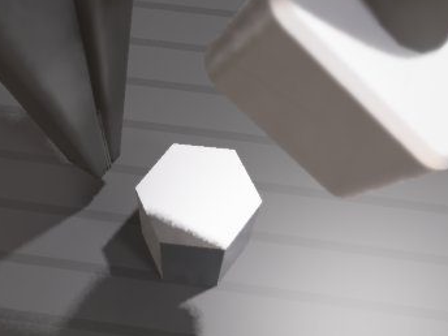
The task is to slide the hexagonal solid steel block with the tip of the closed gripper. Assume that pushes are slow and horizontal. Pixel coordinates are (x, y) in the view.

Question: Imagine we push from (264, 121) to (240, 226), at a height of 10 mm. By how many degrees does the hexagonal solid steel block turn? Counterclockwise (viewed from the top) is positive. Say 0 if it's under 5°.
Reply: -31
